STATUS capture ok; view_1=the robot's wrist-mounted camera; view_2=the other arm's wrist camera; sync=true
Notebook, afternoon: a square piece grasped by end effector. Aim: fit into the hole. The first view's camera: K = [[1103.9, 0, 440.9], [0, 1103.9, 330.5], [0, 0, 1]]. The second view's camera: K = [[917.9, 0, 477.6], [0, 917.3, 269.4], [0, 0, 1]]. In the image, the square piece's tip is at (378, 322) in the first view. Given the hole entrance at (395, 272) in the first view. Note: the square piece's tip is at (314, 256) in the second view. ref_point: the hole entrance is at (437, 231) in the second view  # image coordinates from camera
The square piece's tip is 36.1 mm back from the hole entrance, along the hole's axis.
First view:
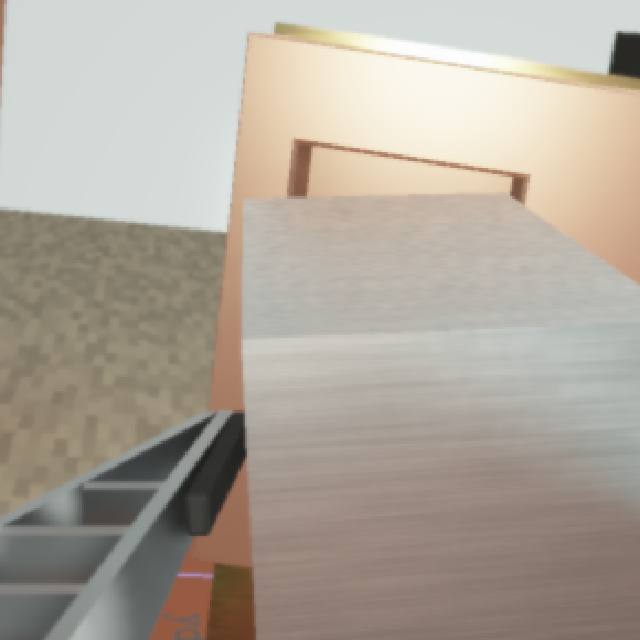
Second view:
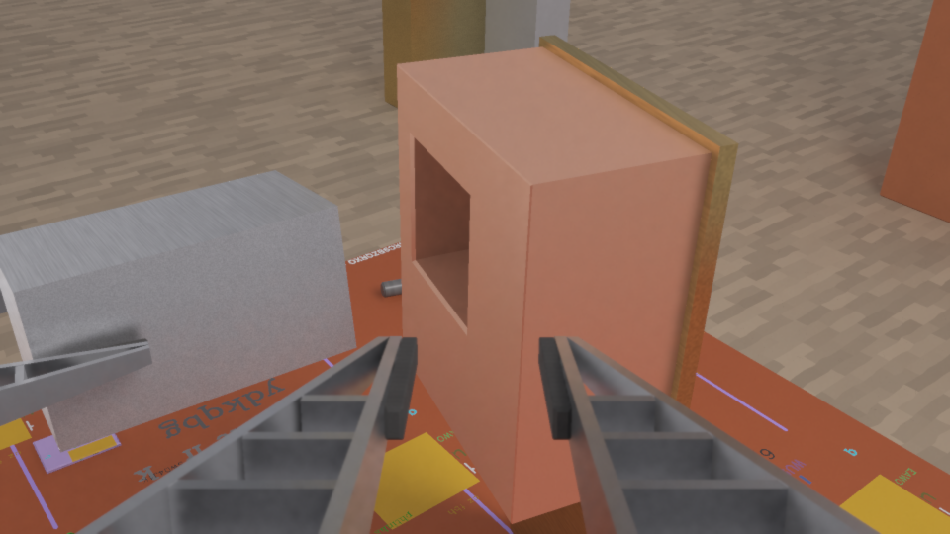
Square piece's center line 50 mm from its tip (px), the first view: (427, 437)
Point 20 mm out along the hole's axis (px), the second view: (371, 244)
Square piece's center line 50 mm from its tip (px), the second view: (131, 310)
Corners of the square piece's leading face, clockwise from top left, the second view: (275, 170), (337, 205), (356, 347), (295, 298)
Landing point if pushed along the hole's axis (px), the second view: (436, 233)
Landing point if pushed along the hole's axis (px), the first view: (388, 276)

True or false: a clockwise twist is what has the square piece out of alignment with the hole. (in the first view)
False

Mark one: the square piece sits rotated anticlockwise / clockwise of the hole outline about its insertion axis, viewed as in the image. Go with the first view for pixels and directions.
anticlockwise

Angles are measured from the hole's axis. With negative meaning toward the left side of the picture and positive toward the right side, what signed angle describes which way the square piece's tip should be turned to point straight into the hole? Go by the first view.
+10°

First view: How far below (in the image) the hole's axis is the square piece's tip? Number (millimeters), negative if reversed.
0.7

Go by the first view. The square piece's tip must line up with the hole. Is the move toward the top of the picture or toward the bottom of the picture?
Up

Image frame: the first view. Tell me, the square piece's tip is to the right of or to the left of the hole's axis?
Left

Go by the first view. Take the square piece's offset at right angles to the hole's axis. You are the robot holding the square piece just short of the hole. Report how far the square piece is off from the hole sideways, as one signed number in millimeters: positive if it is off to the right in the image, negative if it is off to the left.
-1.2 mm

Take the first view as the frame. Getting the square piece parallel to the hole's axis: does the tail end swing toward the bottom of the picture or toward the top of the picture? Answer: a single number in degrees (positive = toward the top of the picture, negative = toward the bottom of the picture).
2

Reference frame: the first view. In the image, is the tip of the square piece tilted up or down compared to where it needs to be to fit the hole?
up

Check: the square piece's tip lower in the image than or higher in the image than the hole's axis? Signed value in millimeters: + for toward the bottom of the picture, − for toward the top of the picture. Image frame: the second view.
0.2
